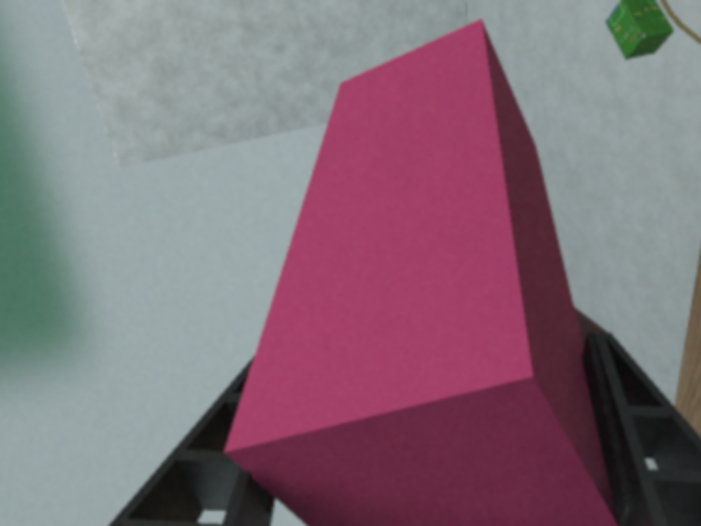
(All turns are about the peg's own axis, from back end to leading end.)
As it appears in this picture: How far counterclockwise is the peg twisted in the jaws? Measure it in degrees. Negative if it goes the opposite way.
24
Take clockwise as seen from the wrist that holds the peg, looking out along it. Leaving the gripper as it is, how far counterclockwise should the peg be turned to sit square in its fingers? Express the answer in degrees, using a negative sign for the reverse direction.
-24
